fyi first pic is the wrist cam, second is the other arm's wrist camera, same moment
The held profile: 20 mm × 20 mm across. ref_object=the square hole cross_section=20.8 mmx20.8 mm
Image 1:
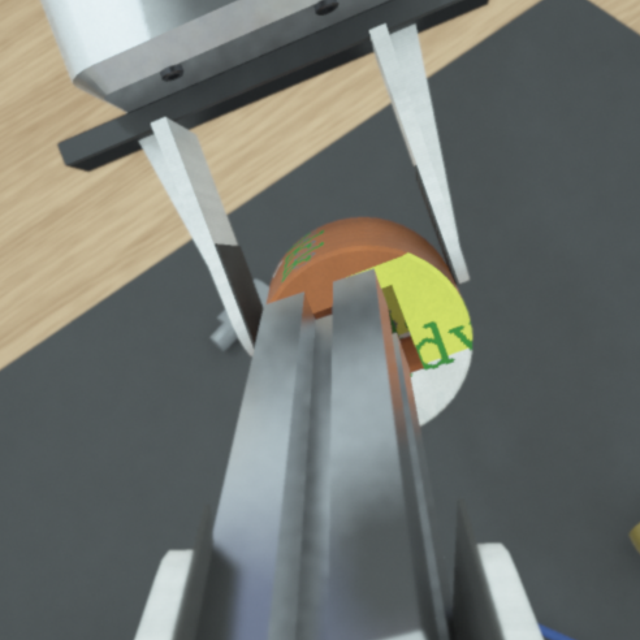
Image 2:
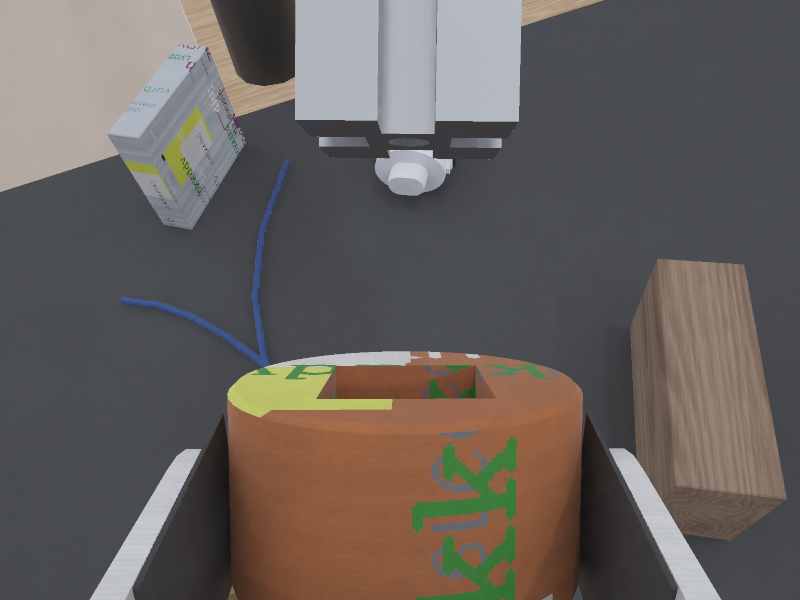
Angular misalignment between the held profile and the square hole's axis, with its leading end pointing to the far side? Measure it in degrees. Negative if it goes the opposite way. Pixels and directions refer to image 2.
-0.8
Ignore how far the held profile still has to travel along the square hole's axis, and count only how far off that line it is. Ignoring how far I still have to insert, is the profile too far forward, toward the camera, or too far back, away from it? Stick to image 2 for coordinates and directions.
It's too far forward.
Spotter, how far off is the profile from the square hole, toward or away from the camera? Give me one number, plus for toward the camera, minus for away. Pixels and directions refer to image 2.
+14.6 mm
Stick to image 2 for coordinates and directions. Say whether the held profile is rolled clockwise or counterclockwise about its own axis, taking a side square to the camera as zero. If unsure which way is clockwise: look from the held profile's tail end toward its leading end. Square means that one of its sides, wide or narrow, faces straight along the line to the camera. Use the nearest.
clockwise
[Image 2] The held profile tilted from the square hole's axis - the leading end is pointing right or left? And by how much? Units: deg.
0.9 deg left
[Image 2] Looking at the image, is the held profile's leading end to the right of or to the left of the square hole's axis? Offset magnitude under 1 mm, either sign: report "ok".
ok
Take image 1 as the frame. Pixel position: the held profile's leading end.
(338, 337)
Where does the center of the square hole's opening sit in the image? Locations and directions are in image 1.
(362, 343)
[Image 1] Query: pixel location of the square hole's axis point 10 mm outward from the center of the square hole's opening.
(364, 363)
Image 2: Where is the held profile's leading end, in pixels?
(409, 142)
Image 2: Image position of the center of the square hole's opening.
(406, 380)
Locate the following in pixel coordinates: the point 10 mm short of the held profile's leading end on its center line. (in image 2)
(410, 45)
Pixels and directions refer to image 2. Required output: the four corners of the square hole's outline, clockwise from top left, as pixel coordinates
(336, 365), (475, 365), (496, 398), (316, 398)
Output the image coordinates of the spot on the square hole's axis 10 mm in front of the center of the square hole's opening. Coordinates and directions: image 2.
(406, 304)
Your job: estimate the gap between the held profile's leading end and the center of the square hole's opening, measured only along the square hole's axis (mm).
28.4
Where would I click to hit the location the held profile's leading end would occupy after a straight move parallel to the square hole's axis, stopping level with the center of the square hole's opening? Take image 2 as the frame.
(409, 407)
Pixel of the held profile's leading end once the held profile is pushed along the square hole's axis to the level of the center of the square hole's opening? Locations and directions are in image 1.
(336, 284)
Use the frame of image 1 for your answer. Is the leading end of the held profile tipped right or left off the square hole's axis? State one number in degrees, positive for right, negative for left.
0.6
